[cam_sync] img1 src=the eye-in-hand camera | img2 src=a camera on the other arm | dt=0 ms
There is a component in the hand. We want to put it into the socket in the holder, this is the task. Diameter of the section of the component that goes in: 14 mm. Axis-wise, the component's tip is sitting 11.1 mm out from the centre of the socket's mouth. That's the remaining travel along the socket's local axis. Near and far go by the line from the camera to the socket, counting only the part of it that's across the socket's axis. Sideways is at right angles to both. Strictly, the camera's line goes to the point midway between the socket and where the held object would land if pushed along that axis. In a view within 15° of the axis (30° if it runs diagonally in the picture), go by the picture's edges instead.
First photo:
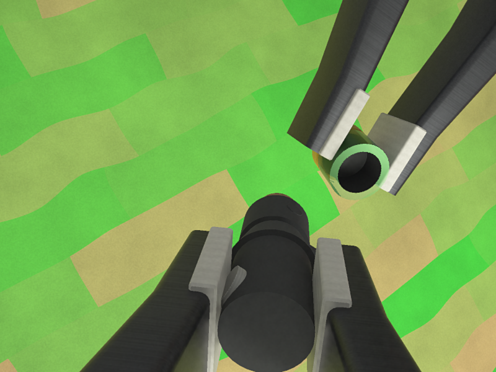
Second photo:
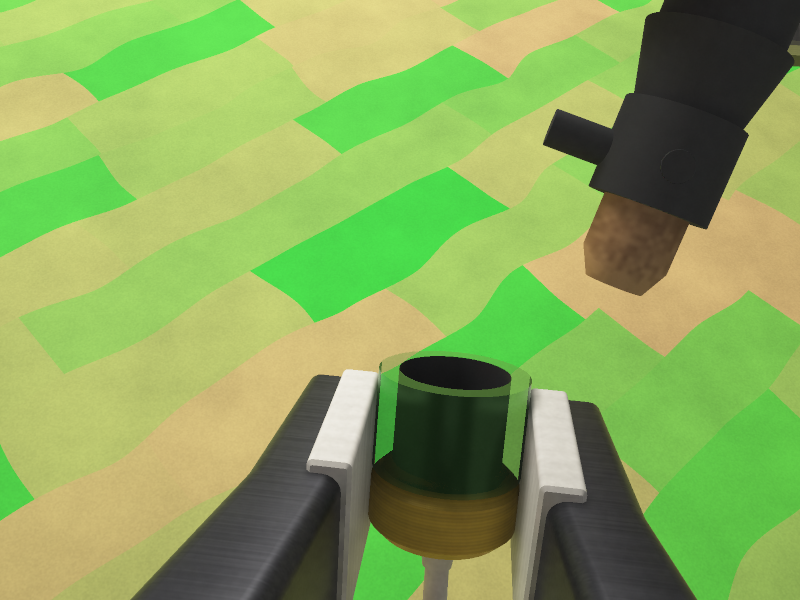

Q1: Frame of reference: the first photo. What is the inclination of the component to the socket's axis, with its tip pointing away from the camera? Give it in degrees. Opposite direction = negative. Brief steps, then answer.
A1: Tip at (277,207)
50 mm back along its center line: (269,292)
If it were straight, that would be at (323,311)
The difference has a component of 37.9 px nearer to the camera
At about 3.33 px/mm, that's 37.9 / 3.33 = 11.4 mm
Its rear end leans asin(11.4 / 50) = 13° that way, so its tip points further from the camera
Final answer: 13
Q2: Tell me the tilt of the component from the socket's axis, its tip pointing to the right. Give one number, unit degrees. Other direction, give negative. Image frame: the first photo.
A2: 9
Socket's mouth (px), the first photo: (359,172)
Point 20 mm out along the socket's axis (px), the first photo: (382,199)
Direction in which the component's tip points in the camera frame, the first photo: [0.09, -0.35, 0.93]
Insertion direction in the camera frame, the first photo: [-0.16, -0.45, 0.88]
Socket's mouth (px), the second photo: (455,371)
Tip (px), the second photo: (613,284)
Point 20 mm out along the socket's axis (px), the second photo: (468,231)
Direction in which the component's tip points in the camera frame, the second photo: [-0.35, 0.92, 0.18]
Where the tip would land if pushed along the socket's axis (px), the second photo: (604,350)
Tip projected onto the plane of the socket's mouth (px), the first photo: (270,192)
